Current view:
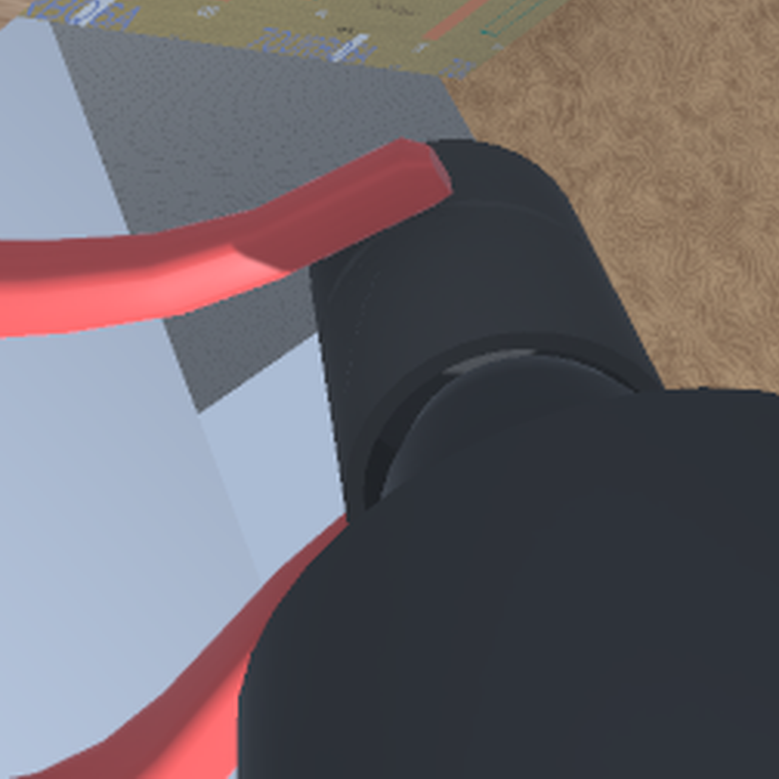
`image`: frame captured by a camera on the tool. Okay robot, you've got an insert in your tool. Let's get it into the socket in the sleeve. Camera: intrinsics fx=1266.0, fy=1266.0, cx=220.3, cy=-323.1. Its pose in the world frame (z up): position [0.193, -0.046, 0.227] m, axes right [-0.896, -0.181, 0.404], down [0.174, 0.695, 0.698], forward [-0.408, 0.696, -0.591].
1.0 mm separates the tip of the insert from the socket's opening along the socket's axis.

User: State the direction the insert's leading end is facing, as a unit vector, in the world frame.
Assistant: [-0.44, 0.57, -0.69]
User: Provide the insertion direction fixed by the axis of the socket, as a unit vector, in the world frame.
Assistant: [-0.40, 0.56, -0.72]
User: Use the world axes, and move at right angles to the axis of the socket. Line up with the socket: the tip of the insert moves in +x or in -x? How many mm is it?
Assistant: +x, 1 mm
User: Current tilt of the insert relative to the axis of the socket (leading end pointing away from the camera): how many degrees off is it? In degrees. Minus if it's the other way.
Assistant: 2
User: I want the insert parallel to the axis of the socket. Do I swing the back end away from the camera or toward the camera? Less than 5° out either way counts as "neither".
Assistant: neither
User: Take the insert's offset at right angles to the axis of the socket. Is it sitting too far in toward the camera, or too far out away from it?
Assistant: Too far in toward the camera
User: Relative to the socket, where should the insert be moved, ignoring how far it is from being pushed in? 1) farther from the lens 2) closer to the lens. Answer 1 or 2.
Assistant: 1
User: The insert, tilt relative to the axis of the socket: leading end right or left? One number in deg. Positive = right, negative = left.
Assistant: 2
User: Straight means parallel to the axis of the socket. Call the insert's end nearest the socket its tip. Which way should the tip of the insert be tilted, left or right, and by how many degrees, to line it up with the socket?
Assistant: Left, 2 degrees
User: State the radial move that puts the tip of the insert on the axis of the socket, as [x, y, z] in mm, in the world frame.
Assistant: [0.7, 2.0, 1.2]
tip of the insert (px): (529, 470)
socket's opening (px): (518, 486)
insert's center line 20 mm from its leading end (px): (600, 713)
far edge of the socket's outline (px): (559, 610)
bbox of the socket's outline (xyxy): [364, 349, 672, 617]
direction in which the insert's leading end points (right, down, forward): [0.01, -0.16, 0.99]
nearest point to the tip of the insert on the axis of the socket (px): (521, 496)
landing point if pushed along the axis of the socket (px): (526, 460)
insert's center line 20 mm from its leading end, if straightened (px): (614, 720)
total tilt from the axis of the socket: 3°
